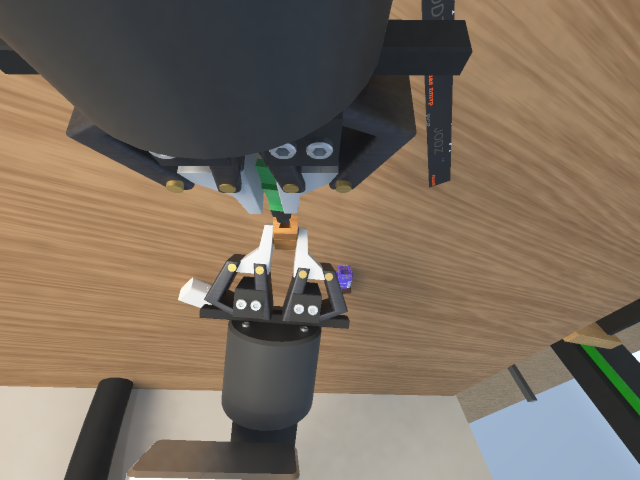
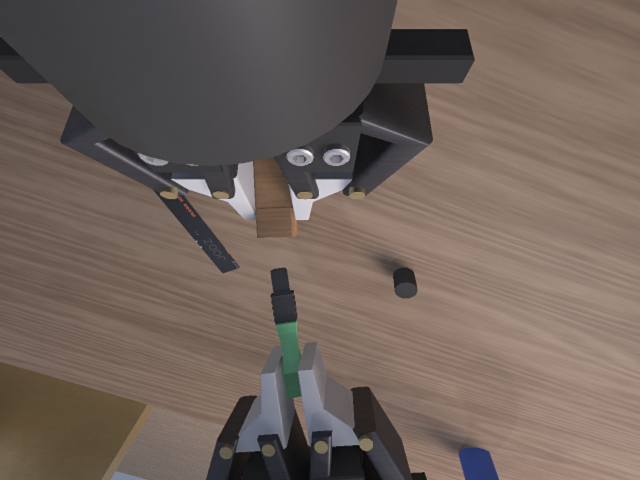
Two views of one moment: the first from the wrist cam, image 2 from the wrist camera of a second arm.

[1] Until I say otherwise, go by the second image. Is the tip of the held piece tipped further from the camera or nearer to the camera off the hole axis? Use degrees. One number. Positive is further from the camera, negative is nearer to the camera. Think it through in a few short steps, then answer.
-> Tip at [278, 268]
30 mm back along its center line: [290, 346]
If it were straight, that would be at [282, 346]
The difference has a component of 0.9 px nearer to the camera
At about 1.22 px/mm, that's 0.9 / 1.22 = 0.7 mm
Its tail end leans asin(0.7 / 30) = 1° that way, so its tip points further from the camera
Answer: 1
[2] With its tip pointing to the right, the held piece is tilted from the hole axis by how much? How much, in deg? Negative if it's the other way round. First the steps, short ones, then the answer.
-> Tip at [278, 268]
30 mm back along its center line: [290, 346]
If it were straight, that would be at [282, 346]
The difference has a component of 7.7 px to the right
At about 2.66 px/mm, that's 7.7 / 2.66 = 2.9 mm
Its tail end leans asin(2.9 / 30) = 6° that way, so its tip points to the left
Answer: -6
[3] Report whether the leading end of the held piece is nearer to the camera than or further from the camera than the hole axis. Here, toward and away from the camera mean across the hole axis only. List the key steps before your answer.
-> The second image: tip at [278, 268], hole at [278, 236]
The first image: tip at [284, 220], hole at [285, 224]
Let g be the gap along the axis, d the offset away from the second image's camera, and s the offset to the right in the second image
s ≈ -0.3 mm
In the second image it looks 12.1 mm out along the axis: 1.0 g - 0.08 d = 12.1
In the first image it looks 2.1 mm out along the axis: 0.37 g + 0.89 d + 0.26 s = 2.1
Solving: g = 11.9 mm, d = -2.5 mm
Answer: Nearer
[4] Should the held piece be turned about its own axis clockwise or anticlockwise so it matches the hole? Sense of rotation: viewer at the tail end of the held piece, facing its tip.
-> Anticlockwise
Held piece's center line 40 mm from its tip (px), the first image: [272, 178]
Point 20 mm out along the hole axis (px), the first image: [284, 209]
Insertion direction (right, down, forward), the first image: [-0.11, 0.32, 0.94]
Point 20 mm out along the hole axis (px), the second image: [280, 288]
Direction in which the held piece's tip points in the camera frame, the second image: [-0.13, -0.99, -0.09]
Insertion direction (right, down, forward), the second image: [-0.03, -0.99, -0.10]
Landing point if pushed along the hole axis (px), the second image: [277, 236]
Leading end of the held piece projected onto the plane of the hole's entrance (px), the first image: [284, 228]
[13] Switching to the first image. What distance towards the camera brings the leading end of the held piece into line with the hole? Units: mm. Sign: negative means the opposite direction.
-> -2.4
